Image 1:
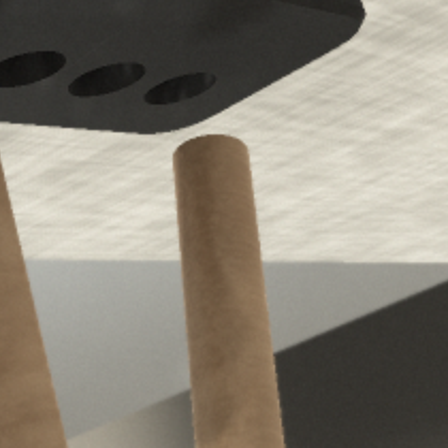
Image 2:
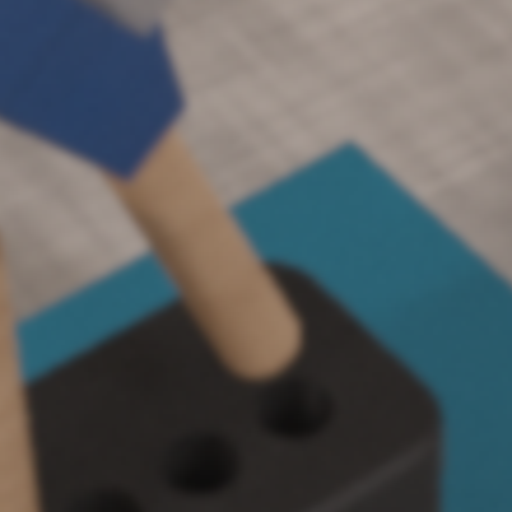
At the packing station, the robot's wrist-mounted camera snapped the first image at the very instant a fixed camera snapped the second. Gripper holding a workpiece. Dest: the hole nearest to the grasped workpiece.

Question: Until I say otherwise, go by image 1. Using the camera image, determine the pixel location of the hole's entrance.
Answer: (180, 89)
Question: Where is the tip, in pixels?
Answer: (210, 155)
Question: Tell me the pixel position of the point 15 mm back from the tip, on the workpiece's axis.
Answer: (225, 300)
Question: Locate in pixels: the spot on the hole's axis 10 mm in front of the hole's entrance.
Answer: (208, 184)
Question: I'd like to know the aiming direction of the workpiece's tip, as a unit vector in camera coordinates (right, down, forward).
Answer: [-0.10, -0.75, 0.66]
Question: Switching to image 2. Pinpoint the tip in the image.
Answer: (260, 341)
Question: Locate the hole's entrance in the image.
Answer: (294, 408)
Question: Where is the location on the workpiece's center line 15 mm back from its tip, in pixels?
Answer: (204, 254)
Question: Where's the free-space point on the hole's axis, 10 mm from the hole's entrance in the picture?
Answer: (291, 335)
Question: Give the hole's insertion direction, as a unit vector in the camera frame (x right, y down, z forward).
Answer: [0.03, 0.74, 0.67]
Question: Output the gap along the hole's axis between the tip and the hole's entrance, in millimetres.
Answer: 8 mm
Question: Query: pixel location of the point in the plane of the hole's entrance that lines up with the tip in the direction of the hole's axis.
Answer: (263, 400)
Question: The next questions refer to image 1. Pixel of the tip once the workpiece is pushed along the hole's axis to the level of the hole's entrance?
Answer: (187, 77)
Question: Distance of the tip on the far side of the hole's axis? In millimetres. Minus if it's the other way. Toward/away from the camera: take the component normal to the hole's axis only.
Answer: -3
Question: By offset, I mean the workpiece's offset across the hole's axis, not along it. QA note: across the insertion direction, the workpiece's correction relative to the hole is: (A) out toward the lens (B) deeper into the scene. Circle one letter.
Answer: B
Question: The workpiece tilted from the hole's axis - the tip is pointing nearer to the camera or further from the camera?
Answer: further
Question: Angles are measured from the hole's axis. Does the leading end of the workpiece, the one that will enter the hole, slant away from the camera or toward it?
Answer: away
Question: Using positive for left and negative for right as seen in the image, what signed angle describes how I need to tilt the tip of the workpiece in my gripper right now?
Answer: 9.2°
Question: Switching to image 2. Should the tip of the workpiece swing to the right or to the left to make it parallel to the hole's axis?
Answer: left
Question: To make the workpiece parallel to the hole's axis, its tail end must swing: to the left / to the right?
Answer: right
